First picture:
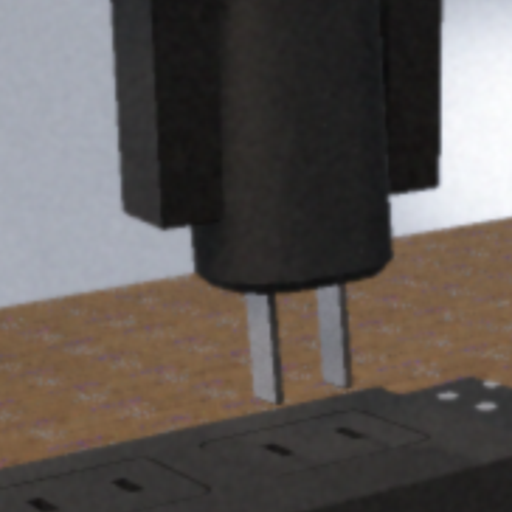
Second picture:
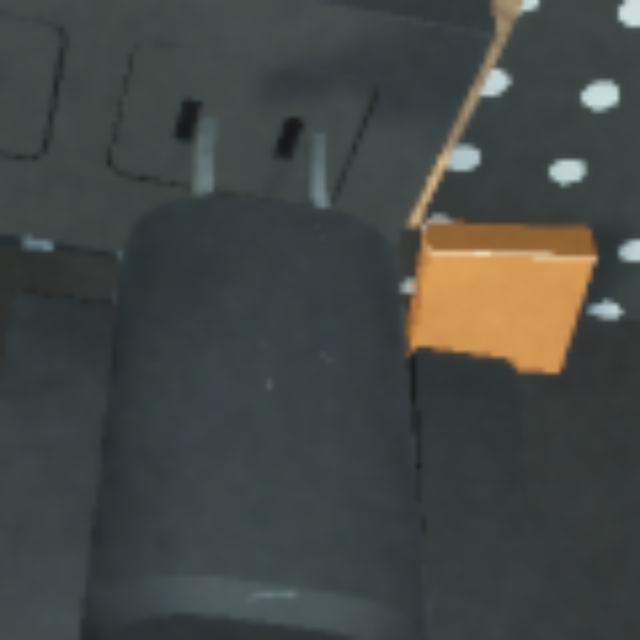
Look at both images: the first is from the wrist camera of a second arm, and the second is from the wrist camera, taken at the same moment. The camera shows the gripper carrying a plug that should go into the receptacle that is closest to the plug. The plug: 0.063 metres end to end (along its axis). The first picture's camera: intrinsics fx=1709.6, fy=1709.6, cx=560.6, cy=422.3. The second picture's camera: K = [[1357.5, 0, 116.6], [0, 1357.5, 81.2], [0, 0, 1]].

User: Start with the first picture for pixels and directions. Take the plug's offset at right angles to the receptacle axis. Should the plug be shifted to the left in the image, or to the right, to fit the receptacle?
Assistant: It should be shifted to the right.
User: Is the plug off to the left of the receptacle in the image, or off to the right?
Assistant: It's off to the left.
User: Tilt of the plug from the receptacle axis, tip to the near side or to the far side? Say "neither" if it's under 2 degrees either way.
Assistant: neither
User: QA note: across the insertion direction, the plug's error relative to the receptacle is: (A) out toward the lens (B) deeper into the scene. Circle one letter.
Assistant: B
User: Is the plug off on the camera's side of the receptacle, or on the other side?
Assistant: the other side
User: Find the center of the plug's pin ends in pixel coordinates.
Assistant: [304, 393]
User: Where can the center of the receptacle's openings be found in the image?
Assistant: [314, 441]
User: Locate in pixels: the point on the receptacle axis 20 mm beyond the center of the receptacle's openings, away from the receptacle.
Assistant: [305, 315]
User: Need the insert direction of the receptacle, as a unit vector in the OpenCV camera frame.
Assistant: [0.03, 0.96, 0.28]
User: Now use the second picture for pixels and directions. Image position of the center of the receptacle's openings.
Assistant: [238, 129]
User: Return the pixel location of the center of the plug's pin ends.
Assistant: [258, 141]
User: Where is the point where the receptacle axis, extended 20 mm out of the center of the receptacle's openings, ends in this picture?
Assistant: [233, 254]
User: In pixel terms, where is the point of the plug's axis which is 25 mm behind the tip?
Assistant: [255, 312]
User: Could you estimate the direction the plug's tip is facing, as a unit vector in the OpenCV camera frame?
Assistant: [0.09, -0.68, 0.73]
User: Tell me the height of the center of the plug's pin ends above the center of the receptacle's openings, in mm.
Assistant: 6
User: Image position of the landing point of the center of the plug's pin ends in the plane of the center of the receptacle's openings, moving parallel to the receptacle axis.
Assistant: [259, 103]
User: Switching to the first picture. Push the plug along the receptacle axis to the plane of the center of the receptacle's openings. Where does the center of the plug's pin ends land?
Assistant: [307, 432]
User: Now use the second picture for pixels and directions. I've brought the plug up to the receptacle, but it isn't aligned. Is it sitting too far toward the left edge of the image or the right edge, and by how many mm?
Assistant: The right edge, 3 mm
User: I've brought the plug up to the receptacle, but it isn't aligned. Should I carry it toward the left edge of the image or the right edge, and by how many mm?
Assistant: The left edge, 3 mm
